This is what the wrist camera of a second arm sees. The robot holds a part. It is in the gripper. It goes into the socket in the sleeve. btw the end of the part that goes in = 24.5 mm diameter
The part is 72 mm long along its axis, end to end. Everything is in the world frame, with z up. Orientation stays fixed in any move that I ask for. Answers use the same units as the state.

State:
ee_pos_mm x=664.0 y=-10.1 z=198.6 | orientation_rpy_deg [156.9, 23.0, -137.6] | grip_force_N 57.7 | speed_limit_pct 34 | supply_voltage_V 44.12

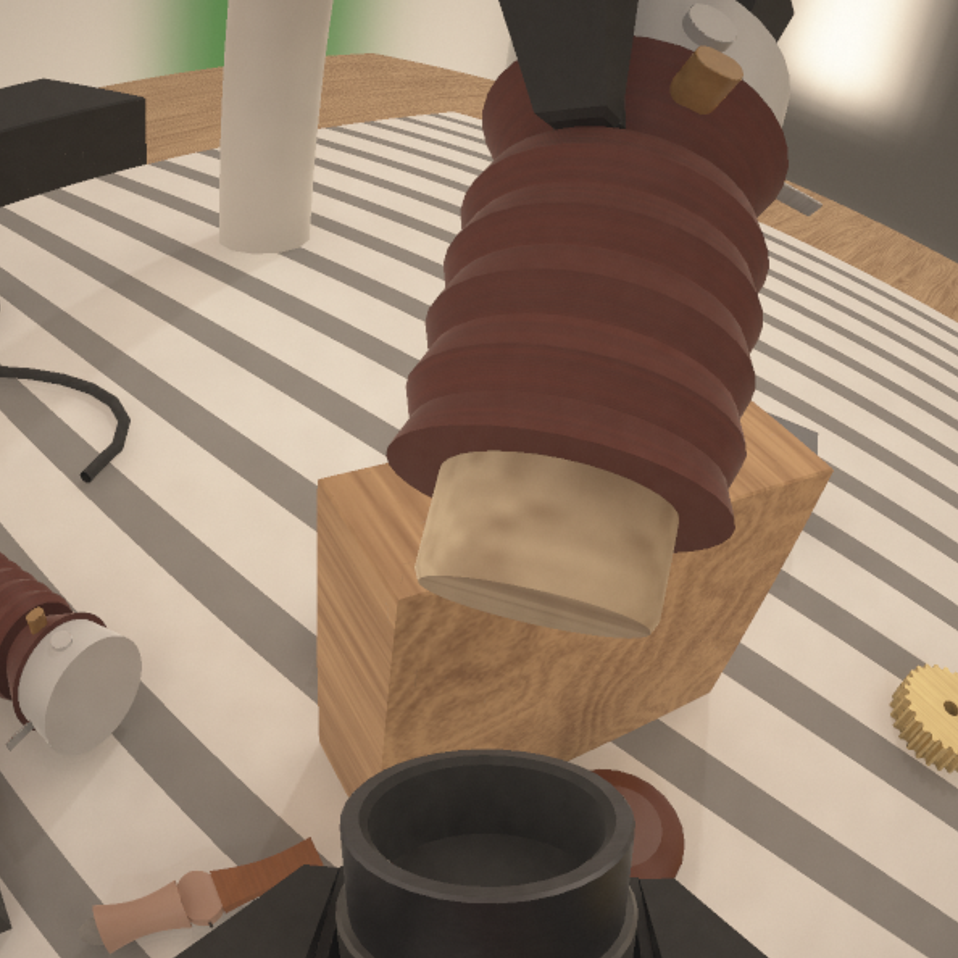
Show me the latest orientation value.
[156.9, 23.0, -137.6]
